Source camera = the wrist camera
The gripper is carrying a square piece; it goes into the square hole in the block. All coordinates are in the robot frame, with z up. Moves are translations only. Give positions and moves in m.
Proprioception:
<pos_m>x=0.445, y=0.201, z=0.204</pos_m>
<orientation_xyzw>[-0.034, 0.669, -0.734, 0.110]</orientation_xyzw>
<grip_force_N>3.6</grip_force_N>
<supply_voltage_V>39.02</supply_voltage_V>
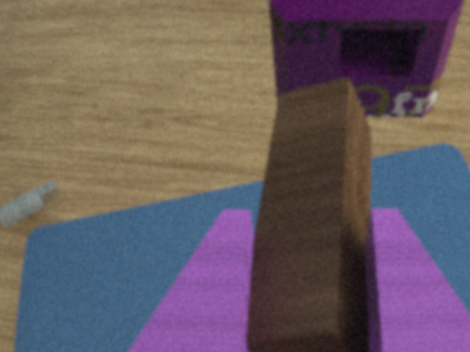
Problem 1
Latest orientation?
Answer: [-0.034, 0.669, -0.734, 0.110]

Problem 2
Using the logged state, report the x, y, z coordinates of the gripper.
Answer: x=0.445, y=0.201, z=0.204
